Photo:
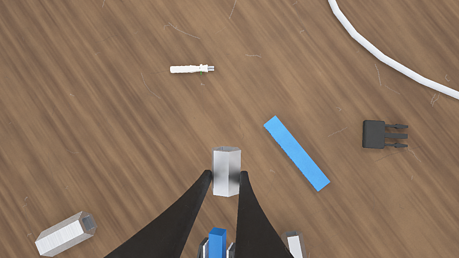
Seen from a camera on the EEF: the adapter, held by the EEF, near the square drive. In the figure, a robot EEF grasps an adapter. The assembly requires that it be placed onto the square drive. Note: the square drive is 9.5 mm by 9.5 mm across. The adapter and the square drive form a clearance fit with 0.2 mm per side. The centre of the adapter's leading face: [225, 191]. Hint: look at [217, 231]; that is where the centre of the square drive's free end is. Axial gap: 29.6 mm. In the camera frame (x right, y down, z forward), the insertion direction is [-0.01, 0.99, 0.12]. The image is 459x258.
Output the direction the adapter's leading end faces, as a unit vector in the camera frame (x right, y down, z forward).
[-0.01, 0.99, 0.12]

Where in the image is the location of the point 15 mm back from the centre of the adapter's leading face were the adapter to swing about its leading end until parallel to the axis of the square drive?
[225, 169]

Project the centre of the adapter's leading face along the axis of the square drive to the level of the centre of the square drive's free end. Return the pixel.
[225, 235]

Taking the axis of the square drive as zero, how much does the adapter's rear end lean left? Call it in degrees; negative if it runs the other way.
0

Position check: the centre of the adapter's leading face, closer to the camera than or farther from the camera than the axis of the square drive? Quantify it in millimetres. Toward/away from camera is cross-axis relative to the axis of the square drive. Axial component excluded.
5.0 mm closer

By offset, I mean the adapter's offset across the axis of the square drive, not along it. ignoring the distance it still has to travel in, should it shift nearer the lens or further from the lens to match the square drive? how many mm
further from the lens, 5.0 mm

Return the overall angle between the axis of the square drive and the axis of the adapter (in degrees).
0
